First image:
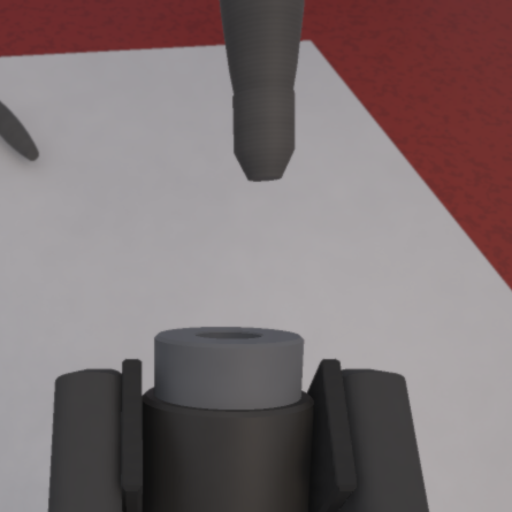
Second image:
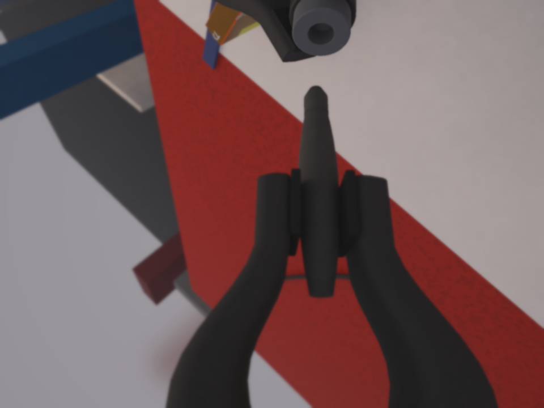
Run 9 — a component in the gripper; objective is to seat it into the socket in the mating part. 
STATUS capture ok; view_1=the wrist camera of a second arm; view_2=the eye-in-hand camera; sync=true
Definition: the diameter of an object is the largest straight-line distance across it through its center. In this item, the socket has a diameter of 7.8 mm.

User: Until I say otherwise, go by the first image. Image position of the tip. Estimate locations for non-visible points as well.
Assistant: (264, 179)
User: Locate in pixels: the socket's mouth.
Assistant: (228, 334)
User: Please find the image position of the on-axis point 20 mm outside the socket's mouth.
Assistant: (233, 154)
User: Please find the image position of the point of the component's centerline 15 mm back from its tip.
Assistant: (262, 37)
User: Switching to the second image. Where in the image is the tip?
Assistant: (315, 90)
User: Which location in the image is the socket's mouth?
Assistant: (321, 34)
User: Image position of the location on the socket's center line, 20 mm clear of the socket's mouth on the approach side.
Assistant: (317, 87)
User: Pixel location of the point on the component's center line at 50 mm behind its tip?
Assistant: (320, 257)
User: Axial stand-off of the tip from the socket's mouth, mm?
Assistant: 17.5 mm
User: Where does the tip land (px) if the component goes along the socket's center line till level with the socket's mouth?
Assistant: (318, 45)
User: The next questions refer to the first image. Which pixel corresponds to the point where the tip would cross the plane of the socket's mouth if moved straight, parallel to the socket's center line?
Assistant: (258, 333)
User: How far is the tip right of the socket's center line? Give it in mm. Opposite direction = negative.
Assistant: 3.6
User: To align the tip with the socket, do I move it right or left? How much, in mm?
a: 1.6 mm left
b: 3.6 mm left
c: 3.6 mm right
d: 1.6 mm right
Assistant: b
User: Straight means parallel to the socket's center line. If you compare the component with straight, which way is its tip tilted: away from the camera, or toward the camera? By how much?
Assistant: Toward the camera, 3 degrees
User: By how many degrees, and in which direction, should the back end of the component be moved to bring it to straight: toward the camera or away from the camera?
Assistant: 3°, toward the camera
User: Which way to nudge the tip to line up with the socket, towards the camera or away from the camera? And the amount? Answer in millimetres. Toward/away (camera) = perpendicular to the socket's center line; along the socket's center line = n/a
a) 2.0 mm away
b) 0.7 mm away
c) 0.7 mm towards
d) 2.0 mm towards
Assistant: d
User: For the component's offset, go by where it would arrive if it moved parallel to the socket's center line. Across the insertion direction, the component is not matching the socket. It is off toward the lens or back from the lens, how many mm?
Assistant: Back from the lens, 2.0 mm.
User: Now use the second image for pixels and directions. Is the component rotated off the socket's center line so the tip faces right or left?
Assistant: Left
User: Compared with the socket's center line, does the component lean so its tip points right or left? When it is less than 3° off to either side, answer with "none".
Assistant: Left
